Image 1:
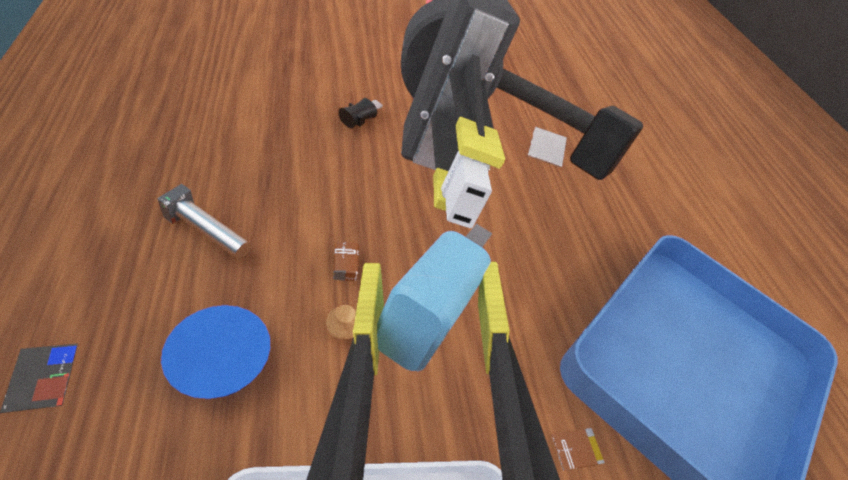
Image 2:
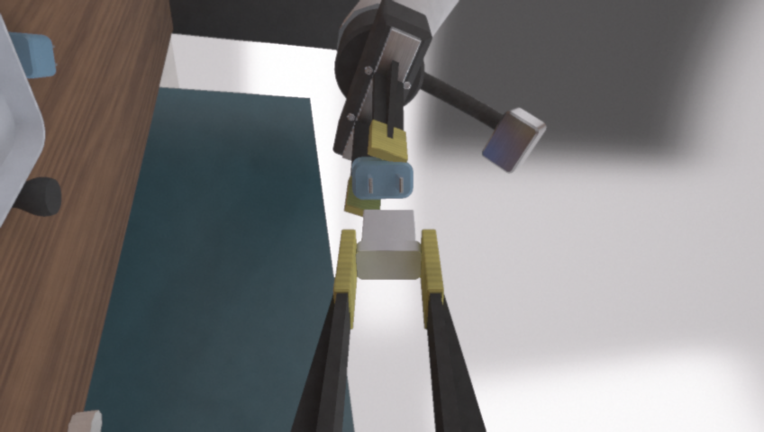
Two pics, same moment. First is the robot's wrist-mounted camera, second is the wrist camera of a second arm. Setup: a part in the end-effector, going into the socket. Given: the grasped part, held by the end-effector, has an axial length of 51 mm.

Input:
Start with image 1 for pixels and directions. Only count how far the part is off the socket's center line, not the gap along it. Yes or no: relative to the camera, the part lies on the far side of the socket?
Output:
Yes

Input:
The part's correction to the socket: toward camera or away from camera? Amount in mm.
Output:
Toward camera, 1.6 mm.

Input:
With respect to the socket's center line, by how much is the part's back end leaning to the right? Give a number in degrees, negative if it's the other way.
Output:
-25

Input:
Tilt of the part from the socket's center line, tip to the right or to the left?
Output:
right

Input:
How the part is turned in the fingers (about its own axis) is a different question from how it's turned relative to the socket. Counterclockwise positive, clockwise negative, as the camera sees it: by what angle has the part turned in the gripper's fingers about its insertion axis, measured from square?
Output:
-22°

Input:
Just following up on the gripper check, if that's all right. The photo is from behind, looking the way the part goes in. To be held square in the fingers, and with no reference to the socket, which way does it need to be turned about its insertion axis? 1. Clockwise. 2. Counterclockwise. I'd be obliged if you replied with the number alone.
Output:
2

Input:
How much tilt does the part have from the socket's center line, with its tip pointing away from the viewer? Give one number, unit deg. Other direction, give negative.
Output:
10

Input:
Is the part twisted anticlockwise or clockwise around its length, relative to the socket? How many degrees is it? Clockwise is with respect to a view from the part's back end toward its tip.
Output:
anticlockwise, 1°
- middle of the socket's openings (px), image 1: (468, 205)
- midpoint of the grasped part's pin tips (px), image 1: (476, 242)
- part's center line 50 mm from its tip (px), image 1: (407, 332)
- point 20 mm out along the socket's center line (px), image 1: (473, 237)
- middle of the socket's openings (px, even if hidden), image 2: (388, 220)
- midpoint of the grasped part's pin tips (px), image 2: (386, 185)
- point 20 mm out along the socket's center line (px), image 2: (388, 190)
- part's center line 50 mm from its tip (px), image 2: (378, 173)
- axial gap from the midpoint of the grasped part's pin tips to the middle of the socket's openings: 21.2 mm
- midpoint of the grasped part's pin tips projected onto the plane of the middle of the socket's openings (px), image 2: (386, 217)
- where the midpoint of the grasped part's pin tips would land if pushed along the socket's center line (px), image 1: (471, 208)

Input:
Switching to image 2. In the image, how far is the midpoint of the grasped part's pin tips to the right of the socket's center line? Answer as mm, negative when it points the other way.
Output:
-1.0

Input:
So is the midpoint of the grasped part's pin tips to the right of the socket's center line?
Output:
no
